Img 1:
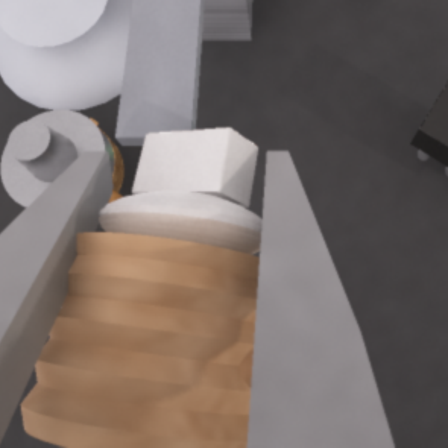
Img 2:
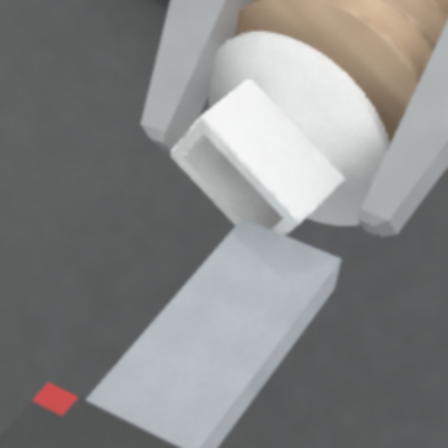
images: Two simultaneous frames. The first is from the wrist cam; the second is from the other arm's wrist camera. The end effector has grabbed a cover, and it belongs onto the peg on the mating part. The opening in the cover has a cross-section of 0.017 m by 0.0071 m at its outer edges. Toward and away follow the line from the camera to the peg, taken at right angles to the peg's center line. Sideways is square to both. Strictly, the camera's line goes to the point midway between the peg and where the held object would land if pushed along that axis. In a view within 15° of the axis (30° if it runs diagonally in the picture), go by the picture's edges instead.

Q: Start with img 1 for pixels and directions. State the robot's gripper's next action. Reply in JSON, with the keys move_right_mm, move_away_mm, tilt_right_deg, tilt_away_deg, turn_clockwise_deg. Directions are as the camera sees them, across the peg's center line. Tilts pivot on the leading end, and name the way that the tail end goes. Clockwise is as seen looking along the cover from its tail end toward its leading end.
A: {"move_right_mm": -9.6, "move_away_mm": 8.4, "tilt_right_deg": 8, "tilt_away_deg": 1, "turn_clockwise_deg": 28}

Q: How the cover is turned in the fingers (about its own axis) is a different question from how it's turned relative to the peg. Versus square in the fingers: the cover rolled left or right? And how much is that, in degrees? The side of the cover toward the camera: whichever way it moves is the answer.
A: 28° left
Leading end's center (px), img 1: x=202, y=140
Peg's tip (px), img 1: x=155, y=141
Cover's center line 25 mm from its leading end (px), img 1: x=176, y=267
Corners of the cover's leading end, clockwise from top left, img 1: x=144, y=132, x=230, y=127, x=260, y=147, x=177, y=151
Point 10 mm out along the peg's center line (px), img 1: x=151, y=188
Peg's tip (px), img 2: x=288, y=253
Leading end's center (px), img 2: x=232, y=187
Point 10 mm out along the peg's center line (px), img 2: x=316, y=217
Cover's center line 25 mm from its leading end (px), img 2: x=323, y=109
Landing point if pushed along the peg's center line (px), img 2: x=227, y=192
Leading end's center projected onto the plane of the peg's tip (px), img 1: x=202, y=132

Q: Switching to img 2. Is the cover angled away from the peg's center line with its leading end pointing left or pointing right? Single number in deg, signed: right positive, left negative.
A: -6

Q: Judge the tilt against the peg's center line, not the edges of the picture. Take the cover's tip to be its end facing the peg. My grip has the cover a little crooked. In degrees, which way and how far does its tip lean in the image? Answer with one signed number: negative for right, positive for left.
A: 6°
